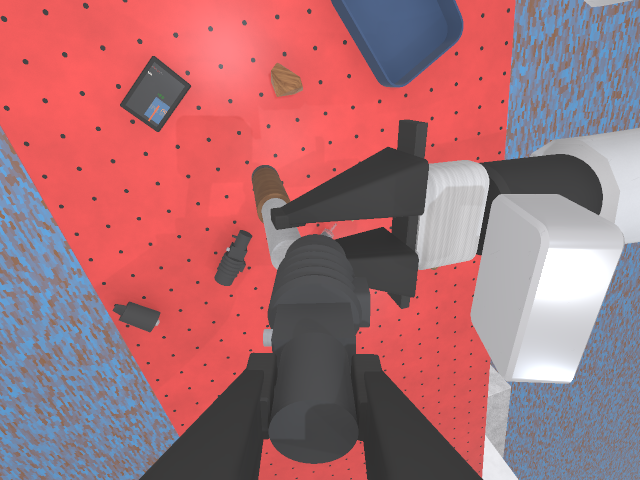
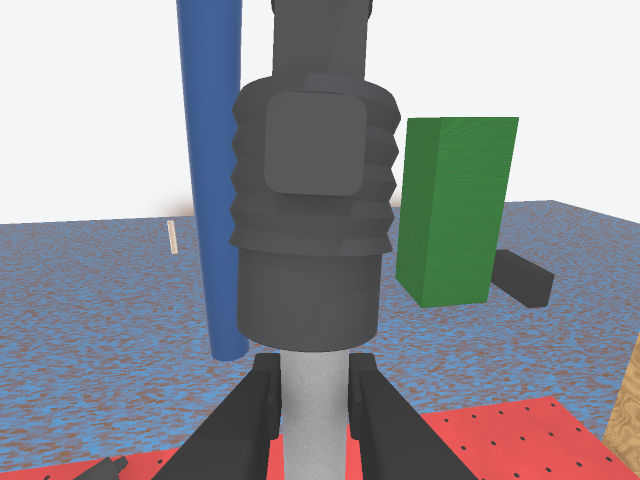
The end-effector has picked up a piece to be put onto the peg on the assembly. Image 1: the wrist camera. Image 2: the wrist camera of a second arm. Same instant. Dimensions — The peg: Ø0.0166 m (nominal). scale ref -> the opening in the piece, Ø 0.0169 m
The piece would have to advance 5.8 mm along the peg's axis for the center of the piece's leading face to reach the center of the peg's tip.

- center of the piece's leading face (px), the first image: (315, 262)
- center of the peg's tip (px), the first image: (289, 256)
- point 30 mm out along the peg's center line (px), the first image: (300, 294)
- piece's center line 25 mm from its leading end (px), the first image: (315, 292)
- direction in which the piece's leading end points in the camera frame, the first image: [0.01, -0.36, 0.93]
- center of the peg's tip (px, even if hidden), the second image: (314, 320)
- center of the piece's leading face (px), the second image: (307, 323)
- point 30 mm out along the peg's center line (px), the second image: (314, 193)
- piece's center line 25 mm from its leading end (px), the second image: (313, 197)
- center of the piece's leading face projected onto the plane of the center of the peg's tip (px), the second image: (307, 348)
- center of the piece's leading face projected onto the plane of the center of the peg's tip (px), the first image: (312, 256)
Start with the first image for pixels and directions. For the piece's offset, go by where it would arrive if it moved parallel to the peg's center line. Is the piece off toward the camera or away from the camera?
away from the camera
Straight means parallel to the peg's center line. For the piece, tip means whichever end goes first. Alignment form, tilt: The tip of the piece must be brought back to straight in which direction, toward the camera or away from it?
The tip must be brought back 6° toward the camera.
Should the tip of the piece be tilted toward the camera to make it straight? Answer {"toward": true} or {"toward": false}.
{"toward": true}
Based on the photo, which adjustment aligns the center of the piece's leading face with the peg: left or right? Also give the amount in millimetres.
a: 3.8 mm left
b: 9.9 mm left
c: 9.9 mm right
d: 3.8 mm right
b
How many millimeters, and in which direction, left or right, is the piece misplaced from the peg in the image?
9.9 mm, right
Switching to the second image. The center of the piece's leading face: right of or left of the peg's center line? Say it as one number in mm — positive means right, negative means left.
-1.6
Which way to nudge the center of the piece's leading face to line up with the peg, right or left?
right
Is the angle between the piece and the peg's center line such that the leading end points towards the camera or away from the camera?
towards
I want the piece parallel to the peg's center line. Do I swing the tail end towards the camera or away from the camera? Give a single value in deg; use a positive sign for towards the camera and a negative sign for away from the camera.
12
